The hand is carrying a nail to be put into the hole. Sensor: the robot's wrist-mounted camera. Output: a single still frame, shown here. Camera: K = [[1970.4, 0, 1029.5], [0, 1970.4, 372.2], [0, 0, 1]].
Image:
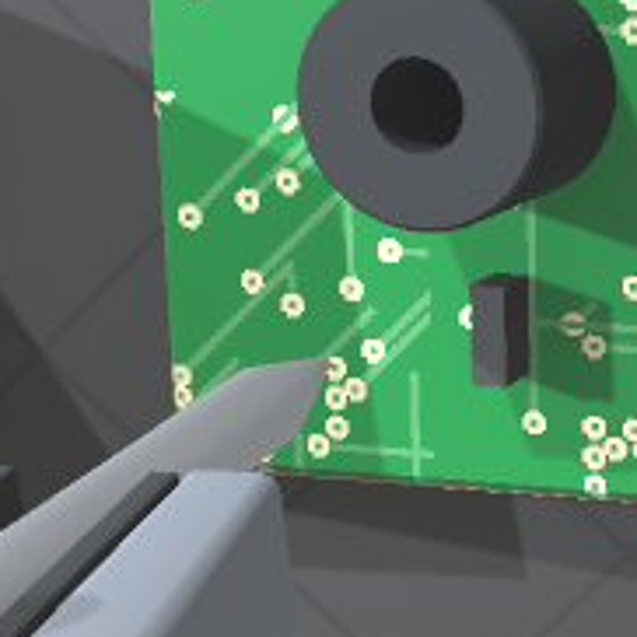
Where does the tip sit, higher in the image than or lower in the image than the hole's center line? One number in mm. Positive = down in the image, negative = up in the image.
+14.2
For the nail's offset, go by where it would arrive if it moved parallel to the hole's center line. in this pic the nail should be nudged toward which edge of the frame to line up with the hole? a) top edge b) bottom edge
a
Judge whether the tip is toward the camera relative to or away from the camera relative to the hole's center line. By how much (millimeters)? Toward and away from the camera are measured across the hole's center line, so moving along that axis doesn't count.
away, 8.8 mm
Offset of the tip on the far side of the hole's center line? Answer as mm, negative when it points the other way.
+8.8
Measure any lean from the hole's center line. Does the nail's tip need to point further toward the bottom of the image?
Yes
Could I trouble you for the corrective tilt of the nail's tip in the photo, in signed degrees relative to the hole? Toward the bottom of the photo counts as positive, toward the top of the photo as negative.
+6.0°
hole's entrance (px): x=417, y=105
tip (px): x=325, y=362
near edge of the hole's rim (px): x=459, y=89
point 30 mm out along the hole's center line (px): x=196, y=160
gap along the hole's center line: 10.3 mm
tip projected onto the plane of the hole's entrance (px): x=390, y=330
